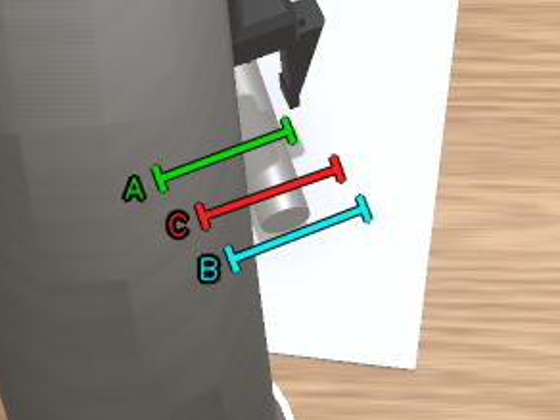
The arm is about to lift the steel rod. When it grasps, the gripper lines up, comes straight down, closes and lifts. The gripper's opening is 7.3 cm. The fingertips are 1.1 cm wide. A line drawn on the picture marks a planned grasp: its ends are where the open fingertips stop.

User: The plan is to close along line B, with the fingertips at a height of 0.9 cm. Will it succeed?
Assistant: No.
